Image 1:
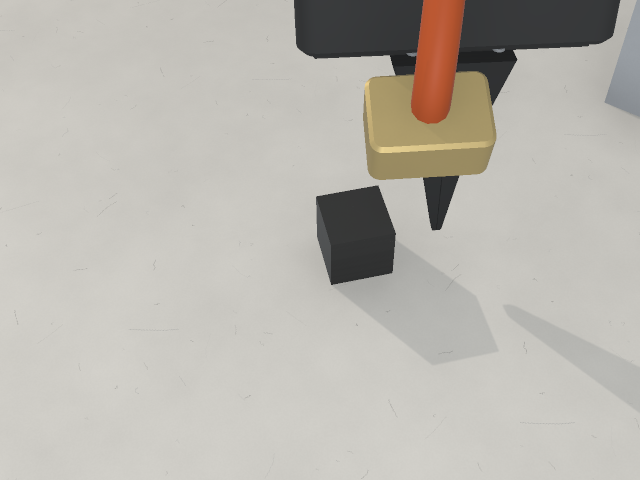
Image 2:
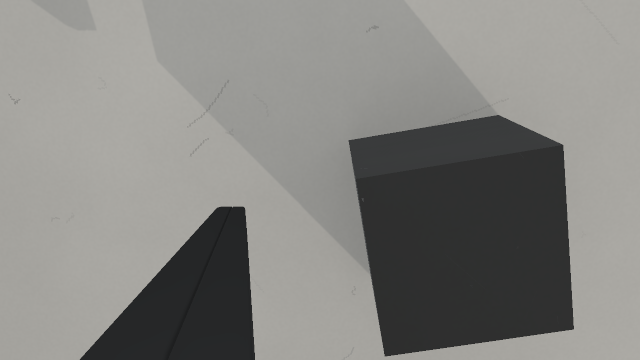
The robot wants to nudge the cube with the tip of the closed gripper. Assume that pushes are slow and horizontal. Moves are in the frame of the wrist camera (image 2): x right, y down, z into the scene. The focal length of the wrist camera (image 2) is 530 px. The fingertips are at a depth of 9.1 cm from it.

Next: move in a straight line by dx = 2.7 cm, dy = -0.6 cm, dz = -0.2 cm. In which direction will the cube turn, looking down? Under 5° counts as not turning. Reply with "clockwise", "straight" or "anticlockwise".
clockwise

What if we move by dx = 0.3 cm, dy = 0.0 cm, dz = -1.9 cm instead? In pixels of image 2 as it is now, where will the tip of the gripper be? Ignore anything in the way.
(230, 227)

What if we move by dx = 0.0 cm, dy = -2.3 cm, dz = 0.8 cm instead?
(240, 91)
